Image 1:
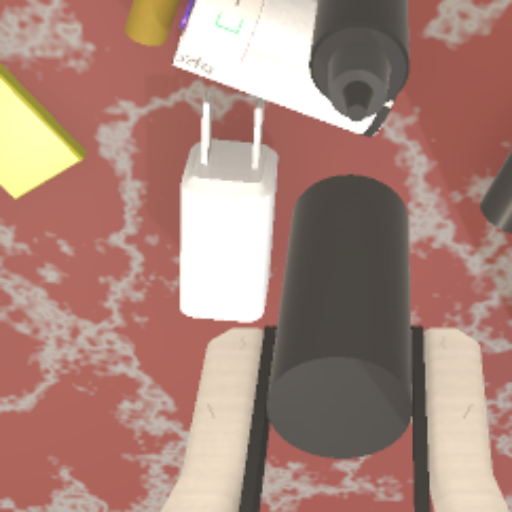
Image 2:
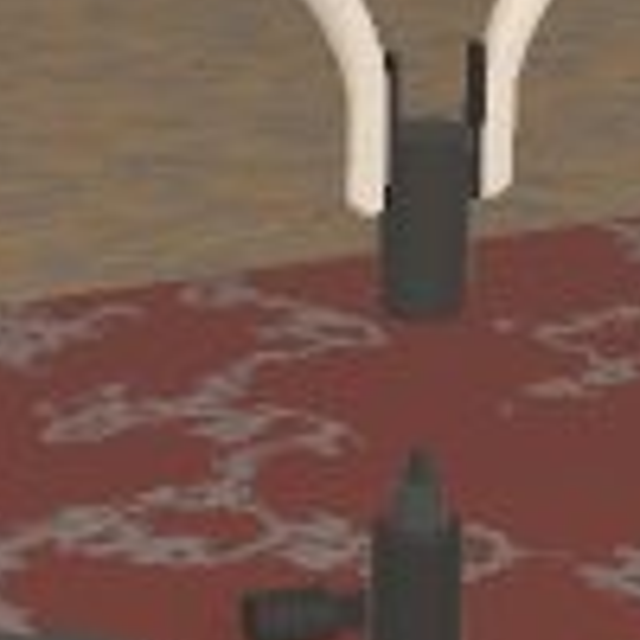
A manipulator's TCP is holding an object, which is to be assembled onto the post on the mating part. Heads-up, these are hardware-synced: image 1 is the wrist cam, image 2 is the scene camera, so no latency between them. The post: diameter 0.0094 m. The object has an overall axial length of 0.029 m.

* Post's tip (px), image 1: (356, 113)
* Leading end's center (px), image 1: (350, 220)
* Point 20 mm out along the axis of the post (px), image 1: (351, 200)
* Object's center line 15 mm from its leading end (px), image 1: (345, 307)
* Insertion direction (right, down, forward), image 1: [0.00, -0.52, 0.86]
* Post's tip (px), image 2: (419, 450)
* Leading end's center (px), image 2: (422, 309)
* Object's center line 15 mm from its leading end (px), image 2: (424, 218)
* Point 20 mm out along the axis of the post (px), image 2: (421, 332)
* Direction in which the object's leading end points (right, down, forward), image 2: [0.00, 0.94, 0.33]
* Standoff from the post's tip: 23.9 mm
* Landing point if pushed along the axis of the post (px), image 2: (419, 451)
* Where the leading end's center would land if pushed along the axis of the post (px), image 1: (356, 114)
